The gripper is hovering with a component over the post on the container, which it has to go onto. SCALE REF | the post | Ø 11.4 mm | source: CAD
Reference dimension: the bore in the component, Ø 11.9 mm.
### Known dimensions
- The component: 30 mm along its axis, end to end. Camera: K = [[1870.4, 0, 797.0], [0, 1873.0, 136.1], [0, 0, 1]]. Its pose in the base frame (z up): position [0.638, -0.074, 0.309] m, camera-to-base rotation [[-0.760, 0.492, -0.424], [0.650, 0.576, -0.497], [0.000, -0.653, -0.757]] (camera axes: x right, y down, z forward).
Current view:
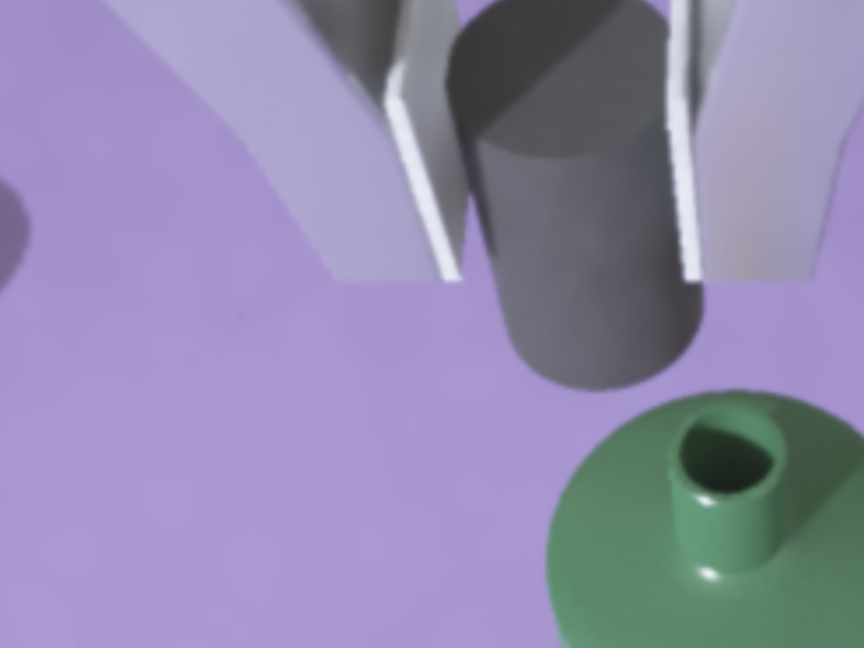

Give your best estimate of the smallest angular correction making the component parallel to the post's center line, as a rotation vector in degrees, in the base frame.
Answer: [1, -2, 0]
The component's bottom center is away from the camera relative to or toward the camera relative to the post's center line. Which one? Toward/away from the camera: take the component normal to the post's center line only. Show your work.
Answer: Bottom at (605, 307), post at (727, 451)
Gap along the axis ≈ 30.0 mm
Pushed straight on, it lands at (630, 493)
Its miss has a component of 31.5 px toward the camera
Scale that way ≈ 9.21 px/mm
Offset = 31.5 / 9.21 = 3.4 mm
Answer: toward
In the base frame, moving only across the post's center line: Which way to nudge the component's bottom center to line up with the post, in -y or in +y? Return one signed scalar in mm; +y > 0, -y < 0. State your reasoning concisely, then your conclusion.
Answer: Move right ≈ 9.6 mm, along [-0.83, 0.55, 0.00]
Move away from the camera ≈ 3.4 mm, along [-0.55, -0.83, 0.00]
y: 9.6 × 0.55 + 3.4 × -0.83 = 2.5 mm
Answer: 2.5
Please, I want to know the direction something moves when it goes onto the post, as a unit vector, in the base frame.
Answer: [0.00, 0.00, -1.00]
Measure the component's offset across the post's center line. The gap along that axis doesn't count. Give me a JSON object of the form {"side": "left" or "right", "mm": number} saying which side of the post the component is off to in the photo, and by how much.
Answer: {"side": "left", "mm": 9.6}
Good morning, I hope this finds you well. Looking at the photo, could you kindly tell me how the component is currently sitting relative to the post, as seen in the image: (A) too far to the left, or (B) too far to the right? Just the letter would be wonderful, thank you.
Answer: A
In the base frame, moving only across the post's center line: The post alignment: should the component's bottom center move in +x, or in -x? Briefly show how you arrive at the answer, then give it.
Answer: Move right ≈ 9.6 mm, along [-0.83, 0.55, 0.00]
Move away from the camera ≈ 3.4 mm, along [-0.55, -0.83, 0.00]
x: 9.6 × -0.83 + 3.4 × -0.55 = -9.8 mm
Answer: -x
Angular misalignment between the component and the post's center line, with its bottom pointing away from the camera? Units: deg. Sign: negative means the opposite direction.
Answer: 2
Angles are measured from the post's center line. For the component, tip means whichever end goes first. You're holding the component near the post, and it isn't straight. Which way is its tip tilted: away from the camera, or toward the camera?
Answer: away
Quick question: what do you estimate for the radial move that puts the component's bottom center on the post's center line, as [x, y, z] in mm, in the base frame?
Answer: [-9.9, 2.4, 0.0]
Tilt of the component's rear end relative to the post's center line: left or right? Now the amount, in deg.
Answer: 1° left
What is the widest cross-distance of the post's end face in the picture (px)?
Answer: 119
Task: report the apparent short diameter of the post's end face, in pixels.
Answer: 102
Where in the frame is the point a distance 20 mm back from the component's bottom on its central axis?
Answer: (578, 155)
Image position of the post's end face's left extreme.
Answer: (668, 458)
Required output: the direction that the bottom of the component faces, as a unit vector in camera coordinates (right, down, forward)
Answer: [0.02, 0.63, 0.78]
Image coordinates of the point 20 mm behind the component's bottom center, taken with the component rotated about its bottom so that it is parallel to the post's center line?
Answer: (584, 148)
